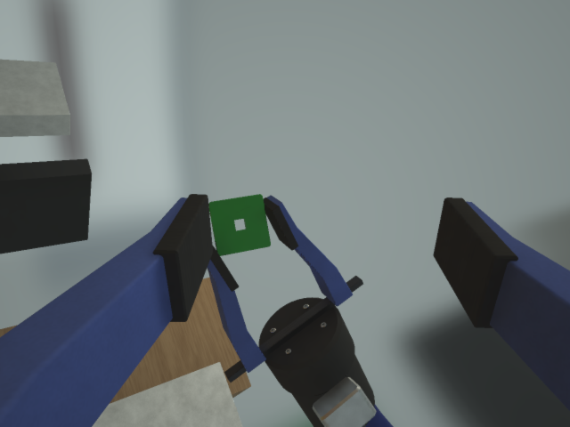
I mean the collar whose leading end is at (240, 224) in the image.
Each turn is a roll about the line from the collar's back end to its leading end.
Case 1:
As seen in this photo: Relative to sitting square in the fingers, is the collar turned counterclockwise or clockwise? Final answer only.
clockwise
